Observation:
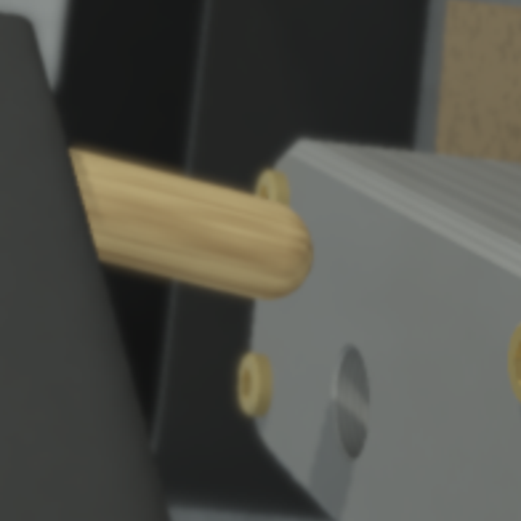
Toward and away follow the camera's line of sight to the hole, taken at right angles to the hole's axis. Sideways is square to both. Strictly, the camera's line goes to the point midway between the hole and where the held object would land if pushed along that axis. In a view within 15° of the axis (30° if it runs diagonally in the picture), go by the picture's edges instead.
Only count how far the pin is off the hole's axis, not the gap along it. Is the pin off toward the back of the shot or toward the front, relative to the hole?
Toward the front

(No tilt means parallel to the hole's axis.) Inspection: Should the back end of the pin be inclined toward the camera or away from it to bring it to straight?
The back end should be inclined 6° away from the camera.

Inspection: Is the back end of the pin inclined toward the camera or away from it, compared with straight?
The back end is inclined 6° toward the camera.

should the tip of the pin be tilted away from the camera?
no

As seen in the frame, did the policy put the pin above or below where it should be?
Above

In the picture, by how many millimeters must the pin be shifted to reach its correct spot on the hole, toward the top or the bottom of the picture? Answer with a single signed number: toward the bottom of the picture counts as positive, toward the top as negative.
+9.4 mm

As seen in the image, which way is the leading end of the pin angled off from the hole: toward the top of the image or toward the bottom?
bottom
